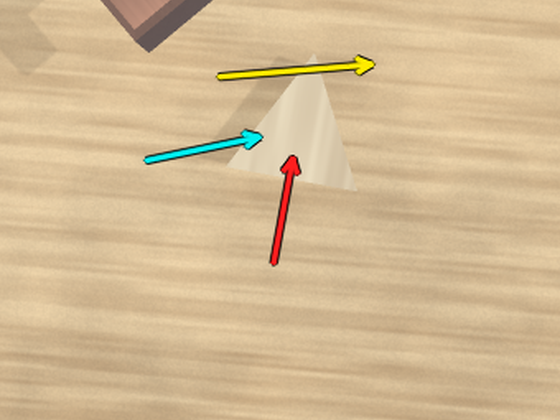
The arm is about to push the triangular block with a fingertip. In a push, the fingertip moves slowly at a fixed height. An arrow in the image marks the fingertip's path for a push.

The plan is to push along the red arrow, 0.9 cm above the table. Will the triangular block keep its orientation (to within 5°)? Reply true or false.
true
